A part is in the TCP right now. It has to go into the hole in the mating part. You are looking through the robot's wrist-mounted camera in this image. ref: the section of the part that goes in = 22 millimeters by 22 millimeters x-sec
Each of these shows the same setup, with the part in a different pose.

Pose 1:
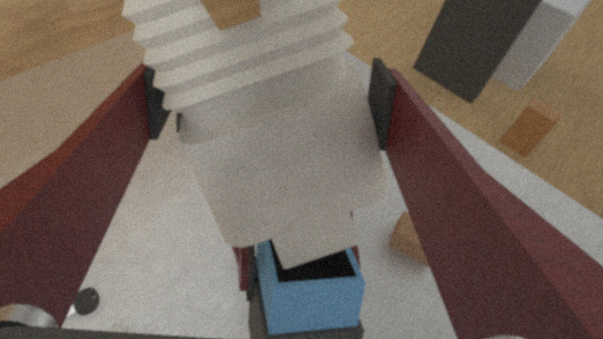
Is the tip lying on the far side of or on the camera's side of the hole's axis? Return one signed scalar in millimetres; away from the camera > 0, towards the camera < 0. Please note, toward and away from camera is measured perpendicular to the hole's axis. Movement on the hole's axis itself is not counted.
2
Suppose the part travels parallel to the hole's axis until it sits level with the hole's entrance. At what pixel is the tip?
(311, 243)

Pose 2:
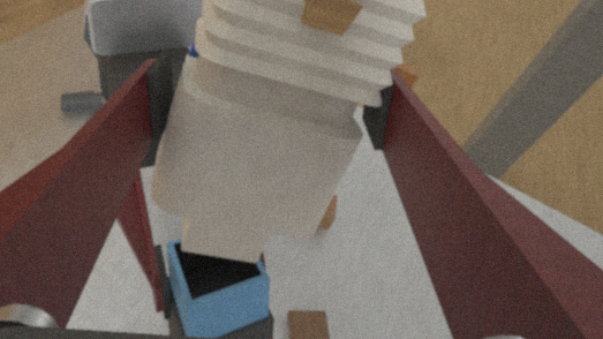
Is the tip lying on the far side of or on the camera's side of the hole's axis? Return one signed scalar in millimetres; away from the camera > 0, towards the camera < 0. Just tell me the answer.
-3
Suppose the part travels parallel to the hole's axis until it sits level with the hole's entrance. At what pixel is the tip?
(218, 265)

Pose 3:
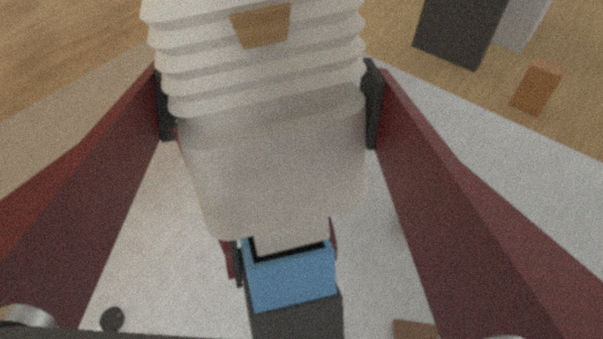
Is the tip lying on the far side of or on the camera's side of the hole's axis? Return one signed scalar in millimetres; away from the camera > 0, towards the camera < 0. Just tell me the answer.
0
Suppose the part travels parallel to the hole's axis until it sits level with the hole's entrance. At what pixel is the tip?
(286, 228)

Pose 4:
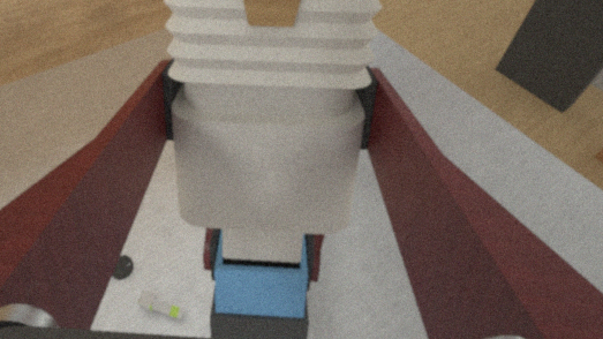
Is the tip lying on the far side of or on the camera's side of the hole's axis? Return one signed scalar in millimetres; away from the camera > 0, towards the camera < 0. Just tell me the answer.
0
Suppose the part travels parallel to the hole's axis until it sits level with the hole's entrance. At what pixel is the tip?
(262, 237)

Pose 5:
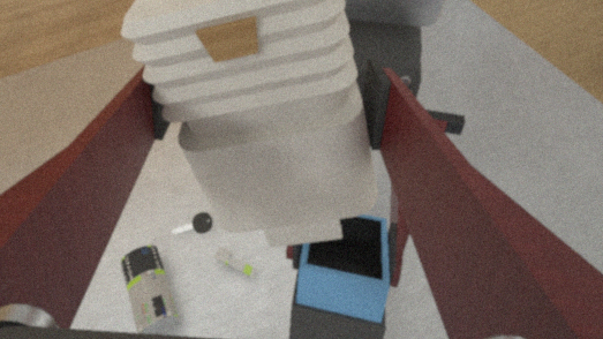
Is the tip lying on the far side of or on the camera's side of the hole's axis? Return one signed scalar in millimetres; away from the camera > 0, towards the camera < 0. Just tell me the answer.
1
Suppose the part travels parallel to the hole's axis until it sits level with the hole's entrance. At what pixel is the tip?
(302, 229)

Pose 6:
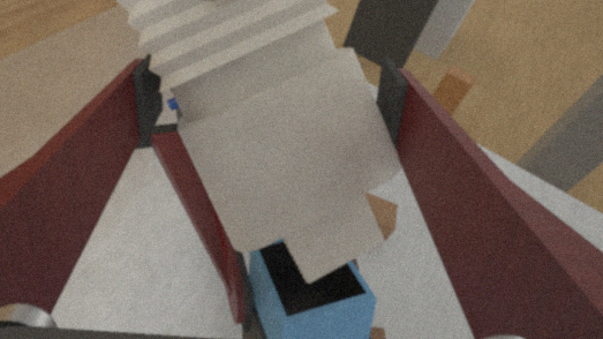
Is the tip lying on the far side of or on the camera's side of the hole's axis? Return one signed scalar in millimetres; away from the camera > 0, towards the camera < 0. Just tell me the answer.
3
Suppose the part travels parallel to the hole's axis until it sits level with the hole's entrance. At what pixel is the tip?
(329, 264)

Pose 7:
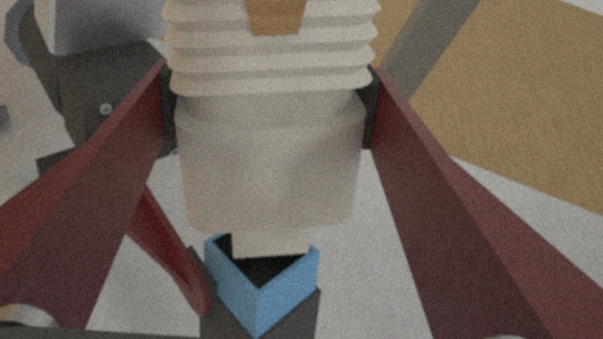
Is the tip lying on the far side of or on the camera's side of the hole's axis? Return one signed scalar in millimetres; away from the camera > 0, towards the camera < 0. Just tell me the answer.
2
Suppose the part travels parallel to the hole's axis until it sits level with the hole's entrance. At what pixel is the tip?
(266, 241)

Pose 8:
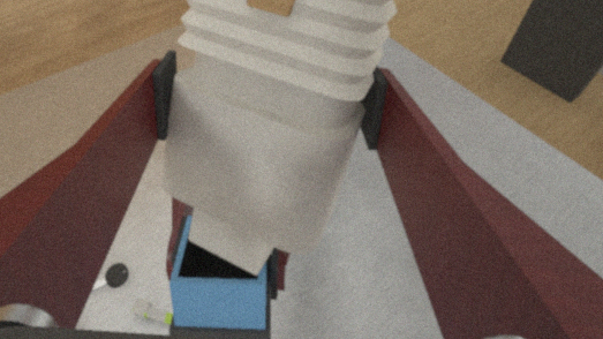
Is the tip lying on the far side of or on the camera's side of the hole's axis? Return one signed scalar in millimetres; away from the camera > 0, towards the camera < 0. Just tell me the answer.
0
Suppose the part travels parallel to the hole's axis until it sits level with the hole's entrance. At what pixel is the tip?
(238, 244)
